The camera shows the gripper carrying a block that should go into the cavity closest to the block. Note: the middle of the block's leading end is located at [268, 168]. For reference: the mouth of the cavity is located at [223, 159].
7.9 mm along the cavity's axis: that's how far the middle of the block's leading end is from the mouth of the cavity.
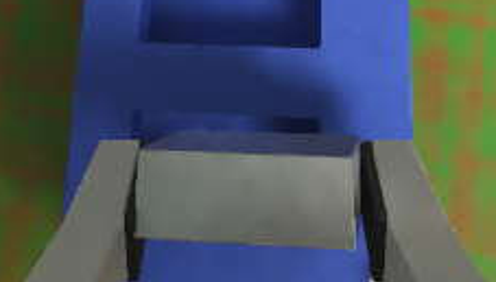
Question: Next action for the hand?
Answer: Swing the block's tail end 4° right, pivoting on its leading end. Shift the block 8.5 mm left. Then guide it straight in.
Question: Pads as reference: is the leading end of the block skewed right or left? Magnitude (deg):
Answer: right, 10°
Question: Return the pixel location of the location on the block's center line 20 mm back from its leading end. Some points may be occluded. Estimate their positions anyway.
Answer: [245, 193]
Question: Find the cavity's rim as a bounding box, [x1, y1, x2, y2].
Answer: [126, 110, 320, 212]
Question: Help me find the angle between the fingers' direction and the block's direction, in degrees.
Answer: 35°
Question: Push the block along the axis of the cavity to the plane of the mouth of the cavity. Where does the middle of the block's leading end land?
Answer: [271, 160]
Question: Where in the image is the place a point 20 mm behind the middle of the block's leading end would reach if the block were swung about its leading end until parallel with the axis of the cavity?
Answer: [255, 193]
